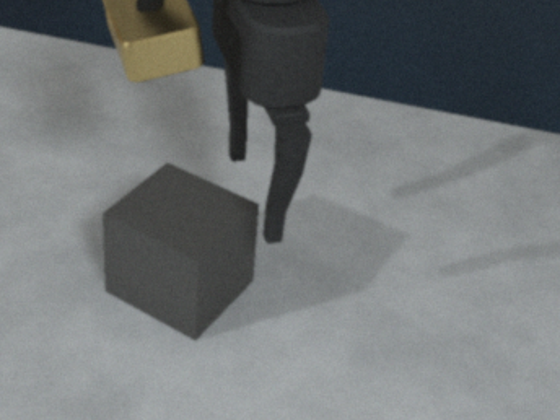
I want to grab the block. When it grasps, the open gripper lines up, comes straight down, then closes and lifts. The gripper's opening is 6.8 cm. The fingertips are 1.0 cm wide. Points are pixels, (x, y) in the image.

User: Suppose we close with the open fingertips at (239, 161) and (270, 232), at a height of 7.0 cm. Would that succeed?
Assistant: No.
